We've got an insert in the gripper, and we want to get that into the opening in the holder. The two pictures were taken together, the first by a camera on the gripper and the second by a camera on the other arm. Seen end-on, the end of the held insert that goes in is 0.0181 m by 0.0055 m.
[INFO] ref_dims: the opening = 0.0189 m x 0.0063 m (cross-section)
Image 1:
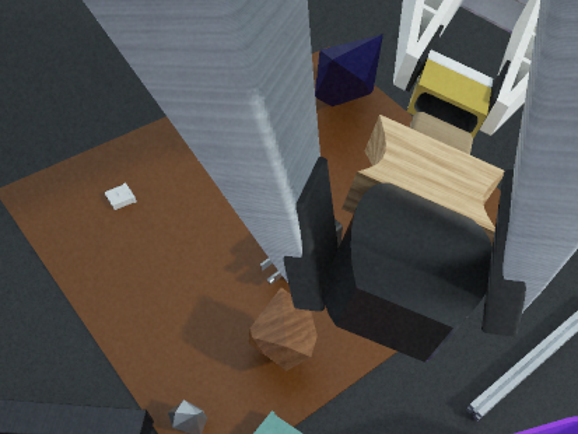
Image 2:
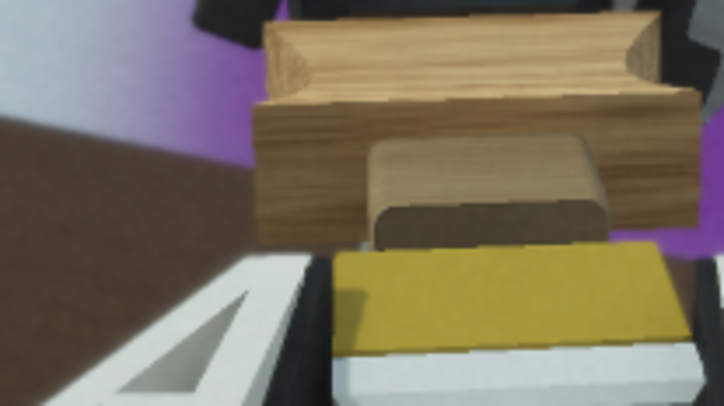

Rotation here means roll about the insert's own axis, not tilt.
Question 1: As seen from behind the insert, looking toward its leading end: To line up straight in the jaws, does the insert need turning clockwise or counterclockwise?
counterclockwise
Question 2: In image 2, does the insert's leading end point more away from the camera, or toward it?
toward
